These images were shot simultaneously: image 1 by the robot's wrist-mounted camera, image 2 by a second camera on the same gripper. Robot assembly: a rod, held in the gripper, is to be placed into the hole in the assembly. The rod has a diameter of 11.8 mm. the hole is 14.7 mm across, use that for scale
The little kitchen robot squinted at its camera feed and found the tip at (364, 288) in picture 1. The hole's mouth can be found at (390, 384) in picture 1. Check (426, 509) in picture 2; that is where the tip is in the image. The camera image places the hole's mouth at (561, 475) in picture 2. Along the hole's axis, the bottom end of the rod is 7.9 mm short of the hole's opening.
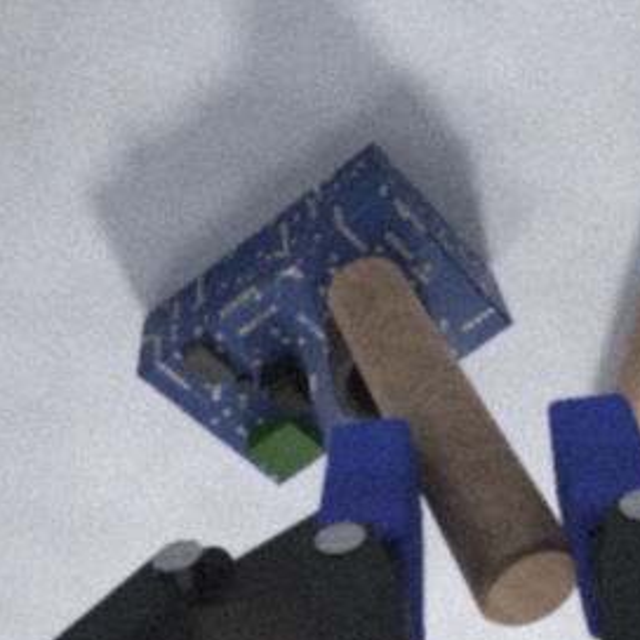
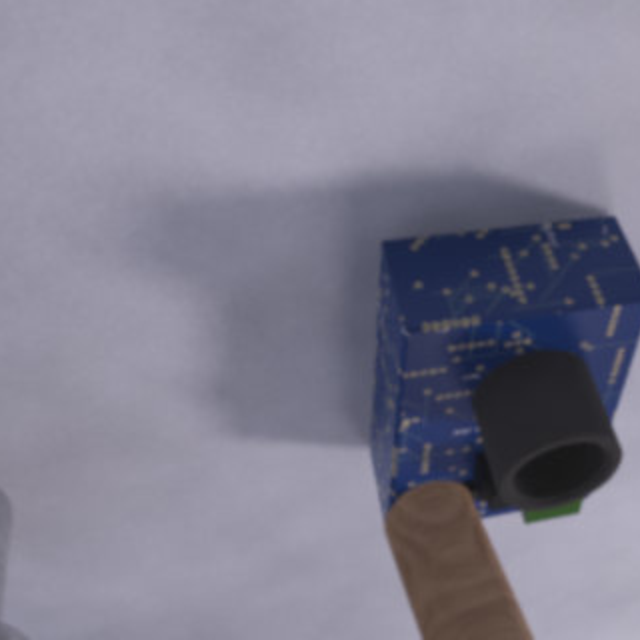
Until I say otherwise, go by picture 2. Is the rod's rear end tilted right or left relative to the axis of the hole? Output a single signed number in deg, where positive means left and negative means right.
-8

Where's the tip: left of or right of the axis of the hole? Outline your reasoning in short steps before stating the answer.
Tip at (426, 509), hole at (561, 475)
Gap along the axis ≈ 7.9 mm
Pushed straight in, it lands at (414, 457)
Its miss has a component of 136.1 px left
Scale that way ≈ 7.06 px/mm
Offset = 136.1 / 7.06 = 19.3 mm
Answer: left

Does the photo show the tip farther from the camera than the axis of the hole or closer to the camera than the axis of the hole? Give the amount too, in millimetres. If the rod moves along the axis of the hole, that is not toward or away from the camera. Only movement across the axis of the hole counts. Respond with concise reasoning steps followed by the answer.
Picture 2: tip at (426, 509), hole at (561, 475)
Picture 1: tip at (364, 288), hole at (390, 384)
Let g be the gap along the axis, d the offset away from picture 2's camera, and s the offset to the right in picture 2
s ≈ -19.3 mm
In picture 2 it looks -1.9 mm out along the axis: 0.88 g + 0.47 d + 0.03 s = -1.9
In picture 1 it looks -0.9 mm across the axis (right is positive): -0.72 d + 0.69 s = -0.9
Solving: g = 7.7 mm, d = -17.2 mm
Answer: closer, 17.2 mm

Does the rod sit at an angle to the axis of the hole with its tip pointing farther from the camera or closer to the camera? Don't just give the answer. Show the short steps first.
Tip at (426, 509)
10 mm back along its center line: (451, 573)
If it were straight, that would be at (442, 583)
The difference has a component of 4.7 px closer to the camera
At about 3.7 px/mm, that's 4.7 / 3.7 = 1.3 mm
Its rear end leans asin(1.3 / 10) = 7° that way, so its tip points farther from the camera
Answer: farther

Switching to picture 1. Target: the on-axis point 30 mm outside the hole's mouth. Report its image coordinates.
(418, 521)

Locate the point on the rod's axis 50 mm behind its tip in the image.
(502, 535)

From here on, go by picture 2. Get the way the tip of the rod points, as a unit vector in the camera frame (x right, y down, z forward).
[-0.39, -0.50, 0.77]

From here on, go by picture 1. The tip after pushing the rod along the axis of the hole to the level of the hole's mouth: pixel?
(359, 259)
